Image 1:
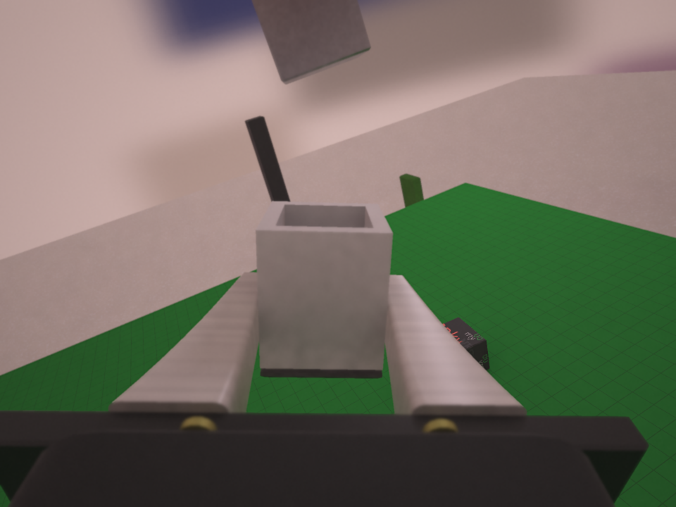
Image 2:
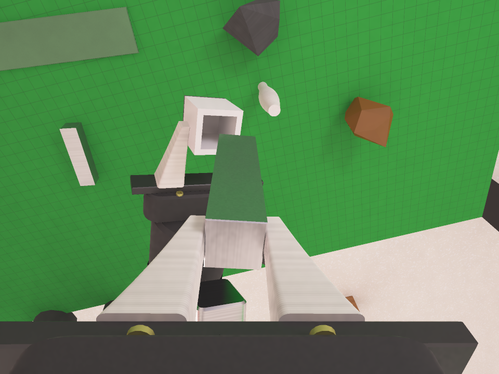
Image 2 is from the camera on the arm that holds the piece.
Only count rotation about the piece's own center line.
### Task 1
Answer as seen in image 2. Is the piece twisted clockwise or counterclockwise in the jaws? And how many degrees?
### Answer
clockwise, 3°
